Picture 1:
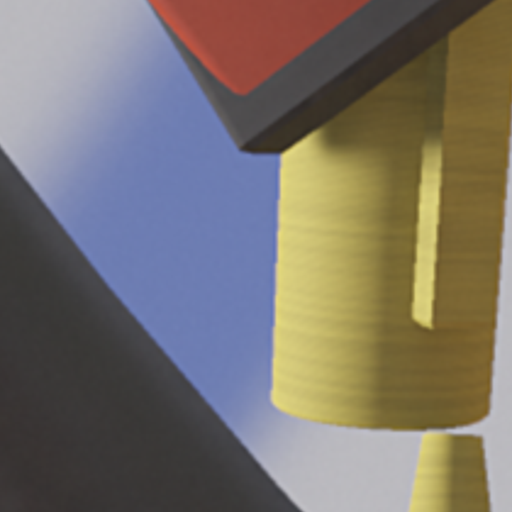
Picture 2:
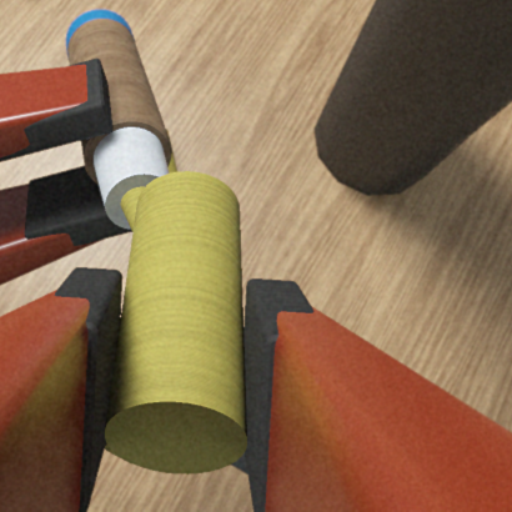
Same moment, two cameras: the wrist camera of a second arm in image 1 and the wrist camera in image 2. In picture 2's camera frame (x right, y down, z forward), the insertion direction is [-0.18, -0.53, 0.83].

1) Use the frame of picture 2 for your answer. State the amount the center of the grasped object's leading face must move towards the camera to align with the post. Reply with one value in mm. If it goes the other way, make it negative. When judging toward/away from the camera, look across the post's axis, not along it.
-6
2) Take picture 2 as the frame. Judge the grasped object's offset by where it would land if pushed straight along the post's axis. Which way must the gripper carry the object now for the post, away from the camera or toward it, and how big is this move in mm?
Away from the camera, 6 mm.
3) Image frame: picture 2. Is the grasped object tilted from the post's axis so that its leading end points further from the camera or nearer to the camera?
Nearer
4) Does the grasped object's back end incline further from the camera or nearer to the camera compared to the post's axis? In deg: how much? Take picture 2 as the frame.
Further, 2°
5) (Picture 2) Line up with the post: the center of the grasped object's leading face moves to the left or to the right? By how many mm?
Left, 8 mm
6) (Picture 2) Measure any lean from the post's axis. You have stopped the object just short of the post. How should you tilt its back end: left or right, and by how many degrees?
Right, 15°
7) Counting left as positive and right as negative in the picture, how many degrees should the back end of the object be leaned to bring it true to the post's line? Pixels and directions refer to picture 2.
-15°
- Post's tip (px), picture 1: (453, 435)
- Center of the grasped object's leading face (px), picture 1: (381, 408)
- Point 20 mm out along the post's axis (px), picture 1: (462, 168)
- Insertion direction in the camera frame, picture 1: [-0.04, 1.00, -0.05]
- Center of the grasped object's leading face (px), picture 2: (188, 208)
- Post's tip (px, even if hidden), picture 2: (148, 237)
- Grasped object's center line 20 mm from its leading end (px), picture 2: (183, 304)
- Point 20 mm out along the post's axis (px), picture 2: (170, 323)
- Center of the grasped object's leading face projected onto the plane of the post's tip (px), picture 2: (185, 200)
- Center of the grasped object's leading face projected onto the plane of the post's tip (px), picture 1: (380, 438)
